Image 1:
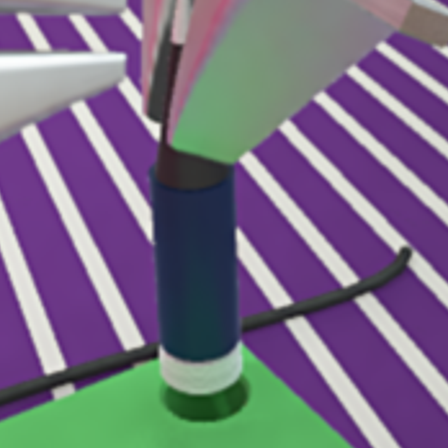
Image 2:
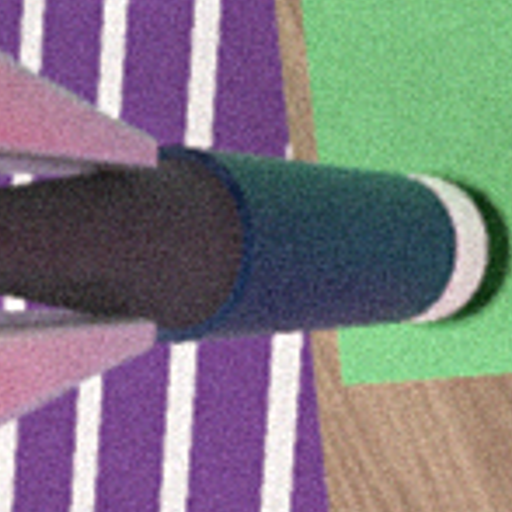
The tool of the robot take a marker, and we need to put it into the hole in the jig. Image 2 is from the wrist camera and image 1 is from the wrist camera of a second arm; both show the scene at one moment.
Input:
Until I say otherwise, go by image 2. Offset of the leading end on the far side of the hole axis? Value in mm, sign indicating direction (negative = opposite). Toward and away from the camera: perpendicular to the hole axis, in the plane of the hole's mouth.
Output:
-0.8
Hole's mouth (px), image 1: (205,391)
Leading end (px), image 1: (201,370)
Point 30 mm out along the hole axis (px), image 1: (199,279)
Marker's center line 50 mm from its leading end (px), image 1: (191,174)
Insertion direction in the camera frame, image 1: [0.04, 0.93, 0.37]
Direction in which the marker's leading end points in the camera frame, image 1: [0.04, 0.93, 0.37]
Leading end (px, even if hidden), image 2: (421,248)
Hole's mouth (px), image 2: (437,251)
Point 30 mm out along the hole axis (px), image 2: (319,249)
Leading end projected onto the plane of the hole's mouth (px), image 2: (443,249)
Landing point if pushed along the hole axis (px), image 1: (202,393)

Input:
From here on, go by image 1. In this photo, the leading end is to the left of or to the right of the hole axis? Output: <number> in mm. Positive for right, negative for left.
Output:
-0.6
